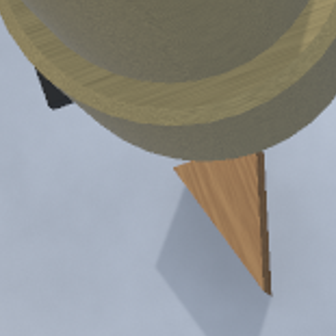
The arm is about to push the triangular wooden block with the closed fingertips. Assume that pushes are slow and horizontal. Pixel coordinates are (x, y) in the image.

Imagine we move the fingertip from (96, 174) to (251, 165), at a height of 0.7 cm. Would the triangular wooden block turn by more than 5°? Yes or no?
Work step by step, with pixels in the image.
In the image, it goes mostly right.
The center of mass is at (235, 204). Projected to the push's height, it's at (239, 208).
The push's line passes above the center of mass.
Pushing right, above the center of mass, turns it clockwise.
Answer: Yes
